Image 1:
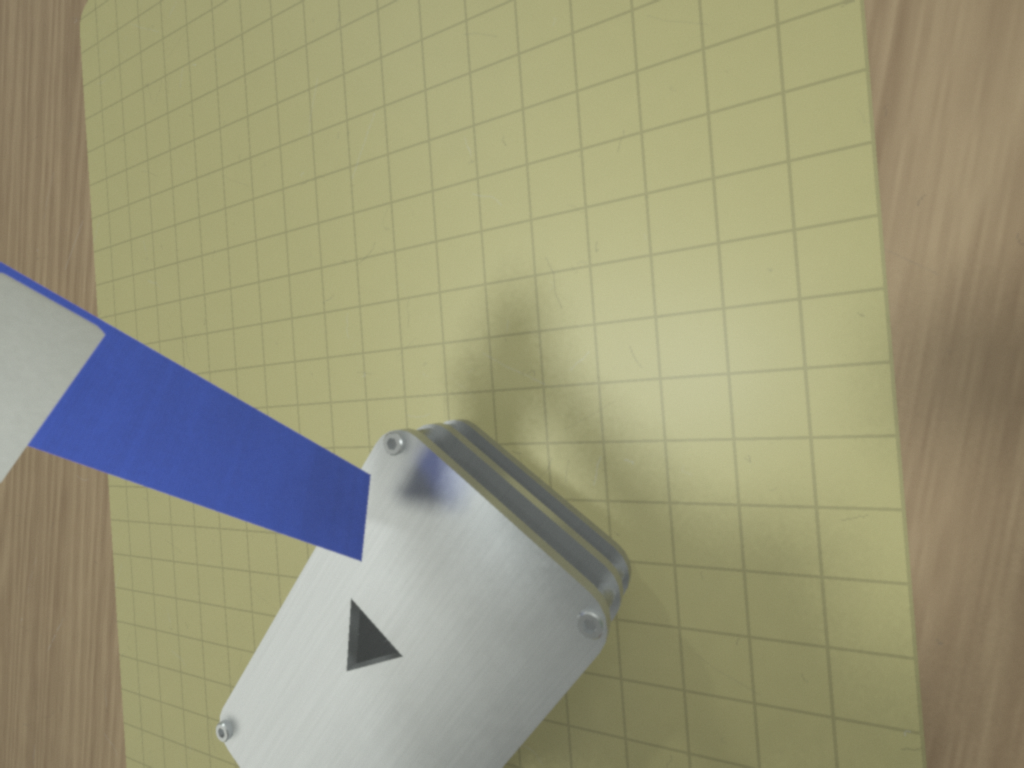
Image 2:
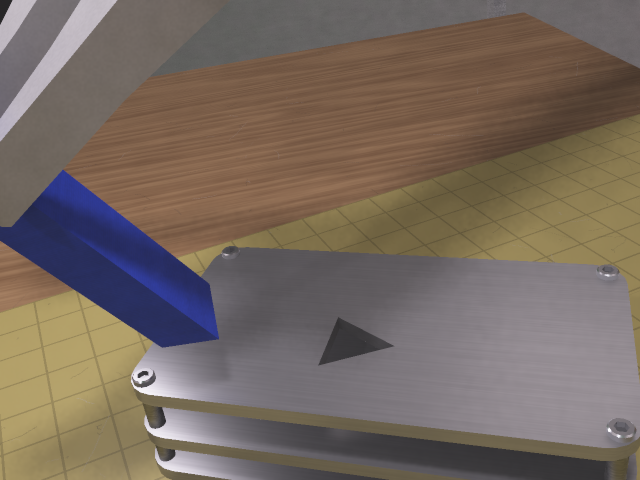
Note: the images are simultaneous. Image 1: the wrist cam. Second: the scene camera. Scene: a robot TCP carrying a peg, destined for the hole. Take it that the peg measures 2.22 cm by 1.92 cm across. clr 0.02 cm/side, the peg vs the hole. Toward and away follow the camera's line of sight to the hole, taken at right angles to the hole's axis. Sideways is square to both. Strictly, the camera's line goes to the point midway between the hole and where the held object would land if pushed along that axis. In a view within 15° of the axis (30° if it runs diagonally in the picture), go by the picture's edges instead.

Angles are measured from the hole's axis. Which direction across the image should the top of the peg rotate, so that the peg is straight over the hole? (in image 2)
Right
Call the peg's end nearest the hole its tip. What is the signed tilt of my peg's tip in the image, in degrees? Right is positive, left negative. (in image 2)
31°
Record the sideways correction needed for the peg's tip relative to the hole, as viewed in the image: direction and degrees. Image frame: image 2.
Left, 31°
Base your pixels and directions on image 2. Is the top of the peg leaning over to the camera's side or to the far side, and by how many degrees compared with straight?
To the camera's side, 12 degrees.
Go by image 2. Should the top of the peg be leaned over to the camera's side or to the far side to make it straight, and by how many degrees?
To the far side, 12 degrees.
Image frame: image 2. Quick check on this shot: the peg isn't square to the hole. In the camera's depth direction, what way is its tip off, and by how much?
Away from the camera, 12°
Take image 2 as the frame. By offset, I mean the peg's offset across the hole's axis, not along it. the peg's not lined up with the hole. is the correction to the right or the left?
to the right
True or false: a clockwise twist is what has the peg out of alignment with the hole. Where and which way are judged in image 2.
True
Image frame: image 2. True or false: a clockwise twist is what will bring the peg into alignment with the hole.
False
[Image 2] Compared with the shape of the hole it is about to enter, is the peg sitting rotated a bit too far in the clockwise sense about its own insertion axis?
Yes
